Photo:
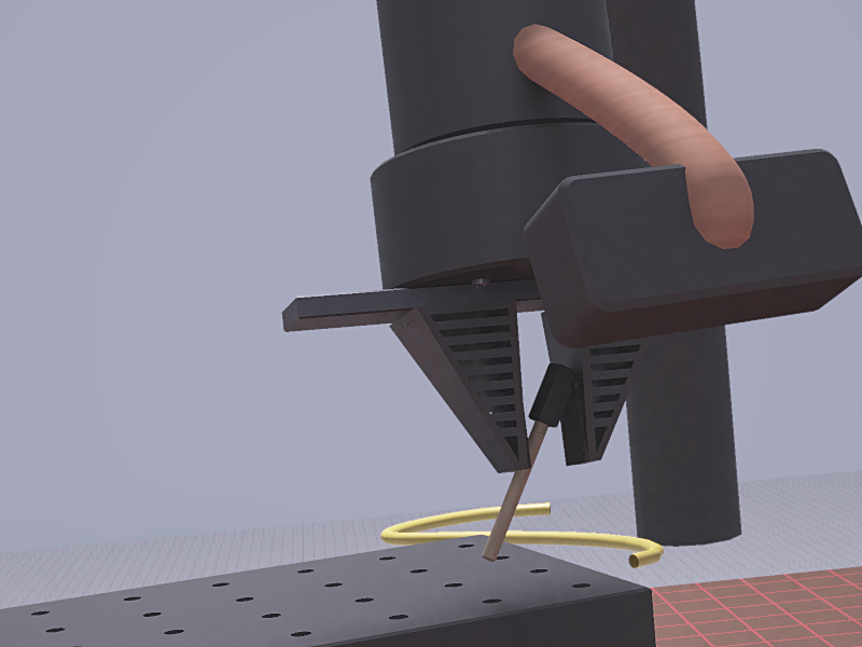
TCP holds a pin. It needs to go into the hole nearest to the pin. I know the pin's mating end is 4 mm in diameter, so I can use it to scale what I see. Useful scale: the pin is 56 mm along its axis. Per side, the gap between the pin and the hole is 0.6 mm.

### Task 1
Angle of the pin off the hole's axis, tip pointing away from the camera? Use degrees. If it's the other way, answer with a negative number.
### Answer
-12
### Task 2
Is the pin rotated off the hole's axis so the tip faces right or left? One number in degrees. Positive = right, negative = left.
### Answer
-27
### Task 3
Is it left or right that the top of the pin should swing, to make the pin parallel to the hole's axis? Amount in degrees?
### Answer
left, 27°
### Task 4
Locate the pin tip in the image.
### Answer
(487, 560)
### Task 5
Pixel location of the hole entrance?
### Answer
(492, 601)
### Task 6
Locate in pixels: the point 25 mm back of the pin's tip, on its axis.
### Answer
(522, 473)
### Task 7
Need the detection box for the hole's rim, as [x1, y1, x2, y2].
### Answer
[482, 598, 501, 603]
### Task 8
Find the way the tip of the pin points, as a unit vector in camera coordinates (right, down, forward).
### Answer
[-0.37, 0.92, -0.14]
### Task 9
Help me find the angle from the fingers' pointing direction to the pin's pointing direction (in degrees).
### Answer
29°
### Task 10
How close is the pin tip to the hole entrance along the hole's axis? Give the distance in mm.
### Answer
11.0 mm
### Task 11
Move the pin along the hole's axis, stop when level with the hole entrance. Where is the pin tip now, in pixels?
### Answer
(491, 600)
